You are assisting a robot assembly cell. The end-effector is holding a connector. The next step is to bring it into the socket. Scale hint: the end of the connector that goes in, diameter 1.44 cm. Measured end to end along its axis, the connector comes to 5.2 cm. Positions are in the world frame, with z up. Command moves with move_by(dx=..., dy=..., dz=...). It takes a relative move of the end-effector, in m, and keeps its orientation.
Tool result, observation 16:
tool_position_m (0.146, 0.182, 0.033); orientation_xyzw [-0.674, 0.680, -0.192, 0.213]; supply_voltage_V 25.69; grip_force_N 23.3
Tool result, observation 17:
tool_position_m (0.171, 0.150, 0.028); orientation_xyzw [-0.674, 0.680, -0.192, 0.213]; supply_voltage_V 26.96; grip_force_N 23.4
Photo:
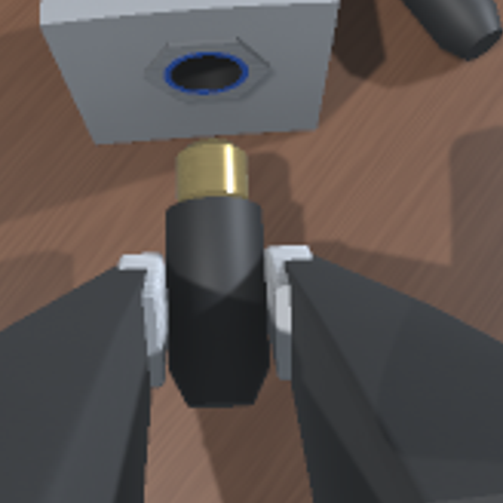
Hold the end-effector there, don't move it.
move_by(dx=0.000, dy=0.000, dz=0.000)
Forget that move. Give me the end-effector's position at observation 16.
(0.146, 0.182, 0.033)
